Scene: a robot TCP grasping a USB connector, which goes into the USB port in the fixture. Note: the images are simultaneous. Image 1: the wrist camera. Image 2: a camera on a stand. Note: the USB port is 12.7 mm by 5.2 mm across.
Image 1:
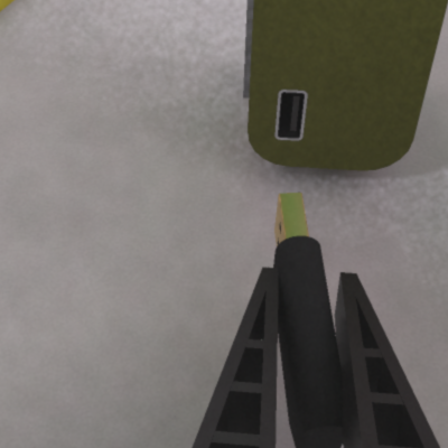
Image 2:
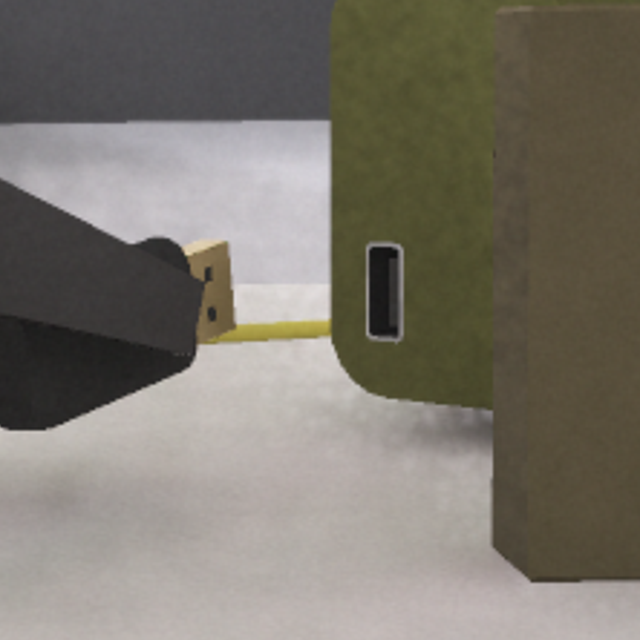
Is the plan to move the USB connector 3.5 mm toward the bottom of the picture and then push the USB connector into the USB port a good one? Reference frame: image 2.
Not yet. Tilt the USB connector's back end 9° toward the top of the picture and 7° to the far side, pivoting on its tip. Then make that move, and push it straight in.
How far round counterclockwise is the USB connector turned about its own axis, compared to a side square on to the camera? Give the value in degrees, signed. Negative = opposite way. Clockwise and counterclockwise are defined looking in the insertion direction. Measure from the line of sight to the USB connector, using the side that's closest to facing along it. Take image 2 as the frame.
-20
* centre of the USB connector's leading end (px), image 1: (287, 211)
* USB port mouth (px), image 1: (290, 115)
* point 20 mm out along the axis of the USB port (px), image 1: (288, 173)
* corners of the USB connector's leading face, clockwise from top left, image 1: (278, 192), (302, 191), (296, 229), (274, 230)
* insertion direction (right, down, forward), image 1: [0.11, -0.74, 0.66]
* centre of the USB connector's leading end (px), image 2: (218, 284)
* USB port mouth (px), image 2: (384, 292)
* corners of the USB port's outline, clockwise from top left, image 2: (369, 245), (400, 247), (399, 338), (369, 335)
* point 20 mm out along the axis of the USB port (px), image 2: (293, 302)
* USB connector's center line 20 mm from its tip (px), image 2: (134, 317)
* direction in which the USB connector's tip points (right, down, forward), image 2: [0.63, -0.19, 0.75]
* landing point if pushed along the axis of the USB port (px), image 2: (383, 267)
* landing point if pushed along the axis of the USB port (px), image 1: (291, 103)
